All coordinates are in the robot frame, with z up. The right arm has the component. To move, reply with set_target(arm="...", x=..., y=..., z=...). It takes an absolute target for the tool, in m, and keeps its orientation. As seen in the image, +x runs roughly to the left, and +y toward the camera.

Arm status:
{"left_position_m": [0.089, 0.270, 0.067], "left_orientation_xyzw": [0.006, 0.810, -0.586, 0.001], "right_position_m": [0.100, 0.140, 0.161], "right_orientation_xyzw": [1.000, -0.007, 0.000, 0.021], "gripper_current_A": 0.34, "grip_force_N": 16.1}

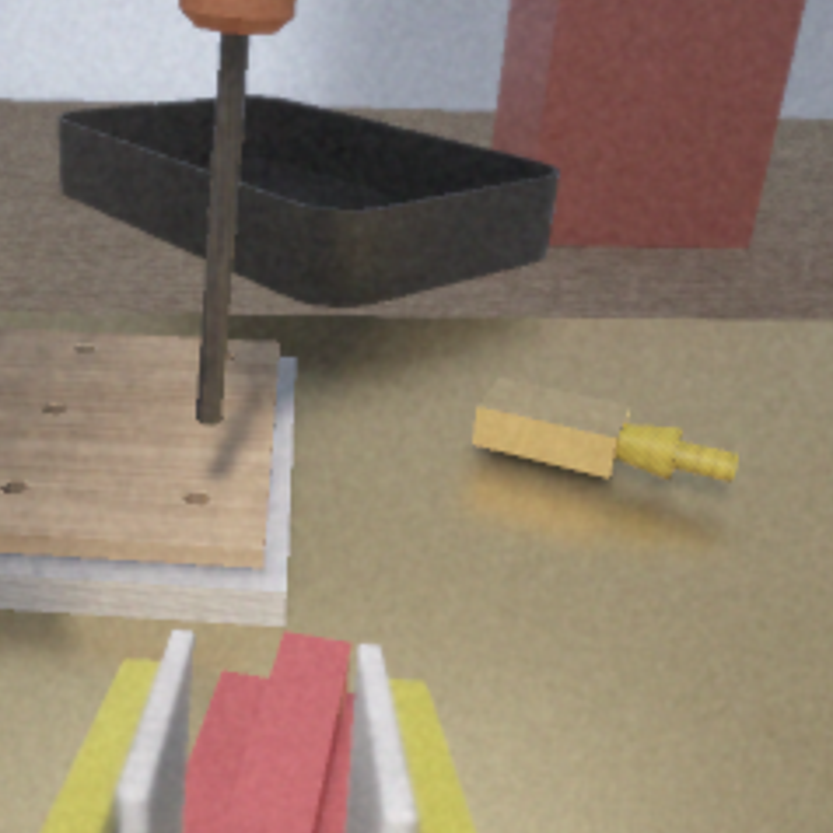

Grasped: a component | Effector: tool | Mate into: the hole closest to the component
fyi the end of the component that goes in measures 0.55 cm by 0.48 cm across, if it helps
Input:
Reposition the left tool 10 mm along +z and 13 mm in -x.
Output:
set_target(arm="left", x=0.076, y=0.270, z=0.077)
